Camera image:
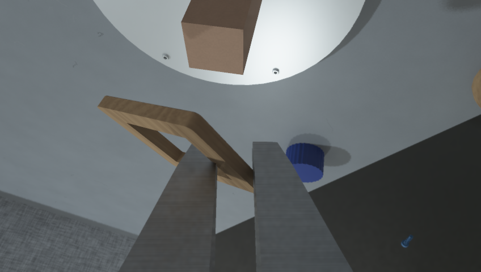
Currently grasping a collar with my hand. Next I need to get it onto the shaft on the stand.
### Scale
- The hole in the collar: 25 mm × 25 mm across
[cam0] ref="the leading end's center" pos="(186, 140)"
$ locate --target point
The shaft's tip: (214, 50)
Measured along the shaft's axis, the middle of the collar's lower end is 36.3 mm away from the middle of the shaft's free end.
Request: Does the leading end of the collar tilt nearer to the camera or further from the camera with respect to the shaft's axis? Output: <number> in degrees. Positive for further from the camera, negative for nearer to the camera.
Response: -15
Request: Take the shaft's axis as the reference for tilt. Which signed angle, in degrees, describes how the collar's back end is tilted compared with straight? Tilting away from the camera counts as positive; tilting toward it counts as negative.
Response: +15°
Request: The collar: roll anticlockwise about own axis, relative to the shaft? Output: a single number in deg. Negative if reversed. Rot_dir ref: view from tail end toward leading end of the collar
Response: 25
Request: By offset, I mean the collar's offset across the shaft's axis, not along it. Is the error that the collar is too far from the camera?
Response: Yes
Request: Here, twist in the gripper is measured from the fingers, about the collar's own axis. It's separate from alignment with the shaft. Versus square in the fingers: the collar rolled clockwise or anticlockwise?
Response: Anticlockwise
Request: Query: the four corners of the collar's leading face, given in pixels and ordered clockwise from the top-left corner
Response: (102, 94), (198, 112), (266, 183), (180, 156)
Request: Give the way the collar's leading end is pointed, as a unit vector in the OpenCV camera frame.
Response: [0.43, -0.84, 0.34]
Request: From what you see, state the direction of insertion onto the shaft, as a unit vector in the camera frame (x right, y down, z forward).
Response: [0.19, -0.81, 0.56]
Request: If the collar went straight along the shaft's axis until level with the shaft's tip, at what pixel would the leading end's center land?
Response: (214, 56)
